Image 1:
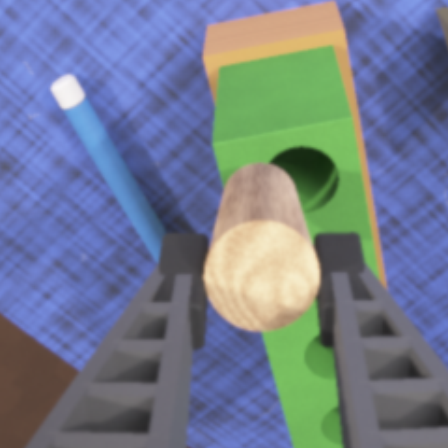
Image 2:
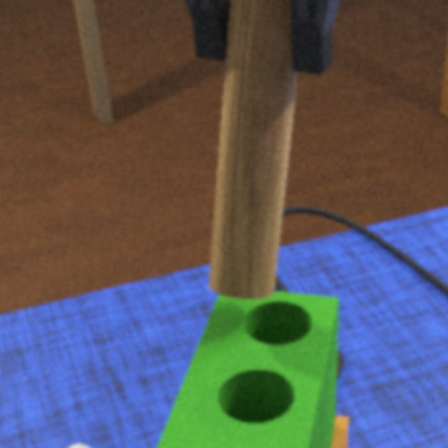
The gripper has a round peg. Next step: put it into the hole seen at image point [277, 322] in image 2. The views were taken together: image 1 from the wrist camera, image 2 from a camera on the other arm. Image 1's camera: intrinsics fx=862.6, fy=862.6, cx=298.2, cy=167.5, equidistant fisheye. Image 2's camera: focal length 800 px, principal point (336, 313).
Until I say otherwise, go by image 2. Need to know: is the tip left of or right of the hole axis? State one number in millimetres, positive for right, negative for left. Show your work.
Tip at (241, 288), hole at (277, 322)
Gap along the axis ≈ 9.6 mm
Pushed straight in, it lands at (243, 314)
Its miss has a component of 34.4 px left
Scale that way ≈ 3.45 px/mm
Offset = 34.4 / 3.45 = 10.0 mm
Answer: -10.0
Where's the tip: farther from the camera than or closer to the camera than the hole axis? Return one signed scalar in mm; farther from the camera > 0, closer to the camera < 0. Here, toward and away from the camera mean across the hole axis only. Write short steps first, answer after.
Image 2: tip at (241, 288), hole at (277, 322)
Image 1: tip at (259, 199), hole at (301, 180)
Let g be the gap along the axis, d the offset away from image 2's camera, and s the offset to the right in image 2
s ≈ -10.0 mm
In image 2 it looks 10.0 mm out along the axis: 0.77 g + 0.64 d + 0.02 s = 10.0
In image 1 it looks 3.5 mm out along the axis: 0.48 g - 0.84 d - 0.27 s = 3.5
Solving: g = 9.5 mm, d = 4.5 mm
Answer: 4.5
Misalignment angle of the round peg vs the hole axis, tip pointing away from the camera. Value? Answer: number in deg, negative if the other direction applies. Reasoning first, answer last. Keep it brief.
If it were straight, the round peg would be seen about 53° from end-on
It's seen about 72° from end-on
Its rear end leans 72 - 53 = 19° farther from the camera, so its tip points closer to the camera
Answer: -19
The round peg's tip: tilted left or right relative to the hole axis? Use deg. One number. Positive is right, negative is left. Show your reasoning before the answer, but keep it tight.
Tip at (241, 288)
50 mm back along its center line: (258, 110)
If it were straight, that would be at (231, 127)
The difference has a component of 27.3 px right
At about 3.94 px/mm, that's 27.3 / 3.94 = 6.9 mm
Its rear end leans asin(6.9 / 50) = 8° that way, so its tip points left
Answer: -8
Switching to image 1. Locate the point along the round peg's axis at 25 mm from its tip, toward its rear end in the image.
(260, 217)
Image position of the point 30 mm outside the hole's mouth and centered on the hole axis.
(308, 241)
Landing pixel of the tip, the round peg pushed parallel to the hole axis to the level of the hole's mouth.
(259, 181)
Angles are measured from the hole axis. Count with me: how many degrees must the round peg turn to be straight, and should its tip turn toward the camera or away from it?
20 degrees, toward the camera.
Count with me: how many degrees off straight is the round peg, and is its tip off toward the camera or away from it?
20 degrees, away from the camera.
